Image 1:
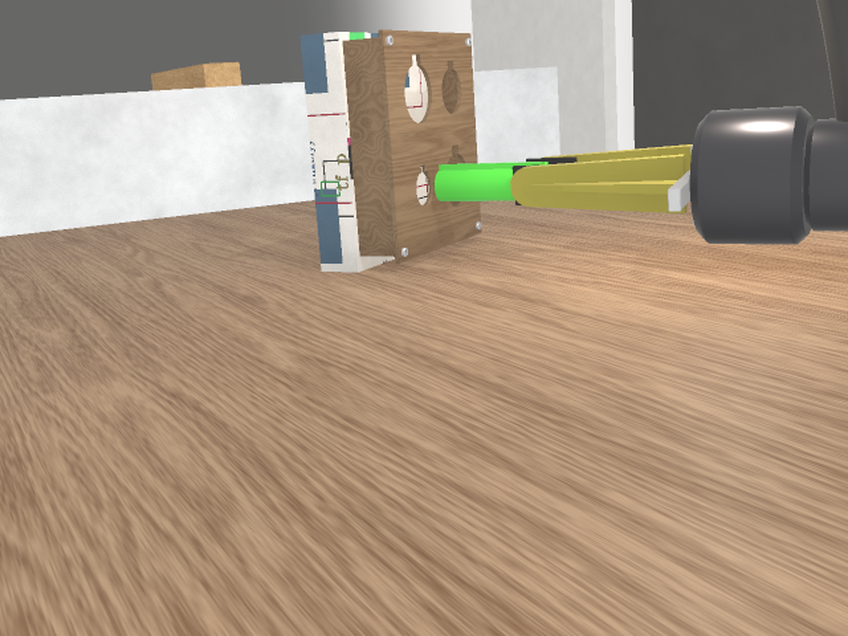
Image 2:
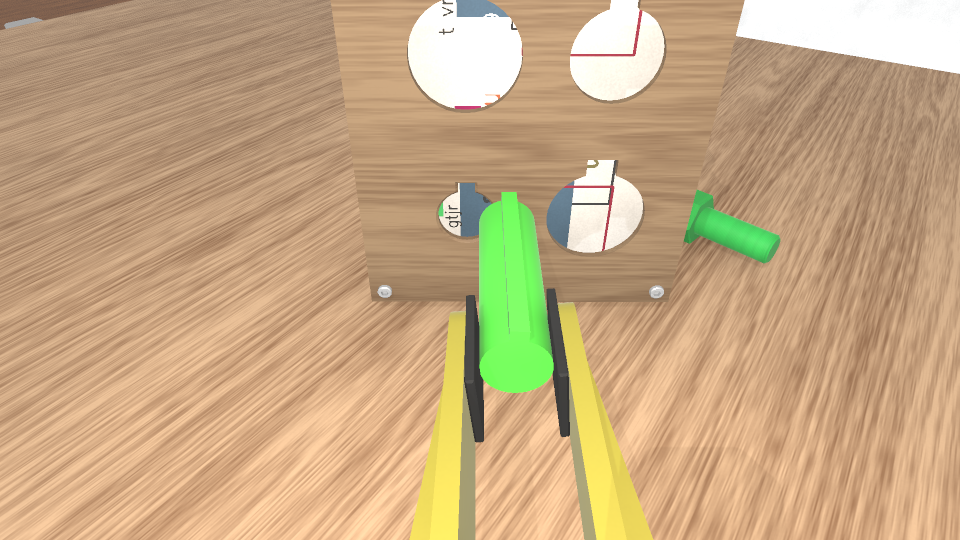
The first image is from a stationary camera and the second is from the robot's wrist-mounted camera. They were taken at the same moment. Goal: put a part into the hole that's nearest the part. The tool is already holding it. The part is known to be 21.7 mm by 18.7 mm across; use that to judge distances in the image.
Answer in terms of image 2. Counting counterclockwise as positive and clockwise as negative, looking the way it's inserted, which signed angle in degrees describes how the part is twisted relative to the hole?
-2°

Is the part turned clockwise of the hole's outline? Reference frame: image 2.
Yes.

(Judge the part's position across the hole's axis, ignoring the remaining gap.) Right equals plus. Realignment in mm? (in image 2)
-13.5 mm
